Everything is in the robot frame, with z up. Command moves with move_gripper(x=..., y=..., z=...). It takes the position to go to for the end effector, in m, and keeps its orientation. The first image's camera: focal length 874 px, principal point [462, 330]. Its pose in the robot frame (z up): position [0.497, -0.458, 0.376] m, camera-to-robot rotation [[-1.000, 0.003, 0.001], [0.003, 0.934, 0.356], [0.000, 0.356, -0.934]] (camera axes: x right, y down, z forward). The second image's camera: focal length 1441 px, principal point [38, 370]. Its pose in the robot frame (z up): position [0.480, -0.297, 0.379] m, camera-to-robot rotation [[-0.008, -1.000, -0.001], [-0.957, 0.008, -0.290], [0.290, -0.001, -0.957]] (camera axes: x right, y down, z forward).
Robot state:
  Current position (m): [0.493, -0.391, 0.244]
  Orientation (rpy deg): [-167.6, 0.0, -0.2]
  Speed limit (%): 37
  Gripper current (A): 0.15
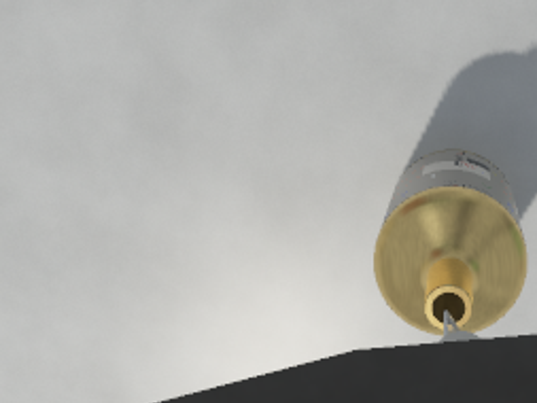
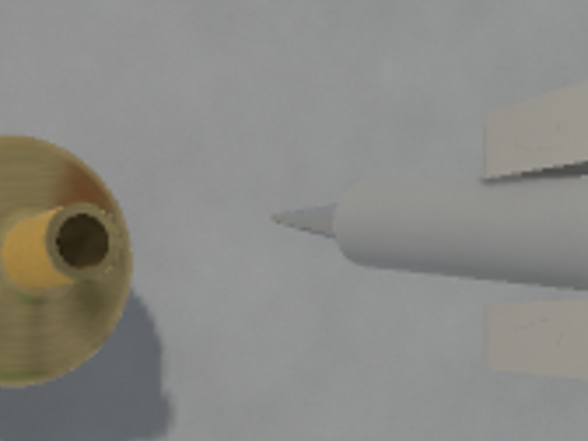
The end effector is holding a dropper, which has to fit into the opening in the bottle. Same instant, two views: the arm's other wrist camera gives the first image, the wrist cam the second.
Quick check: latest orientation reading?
[-167.6, 0.0, -0.2]
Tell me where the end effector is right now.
[0.493, -0.391, 0.244]
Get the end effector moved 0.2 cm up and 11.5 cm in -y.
move_gripper(x=0.493, y=-0.506, z=0.246)
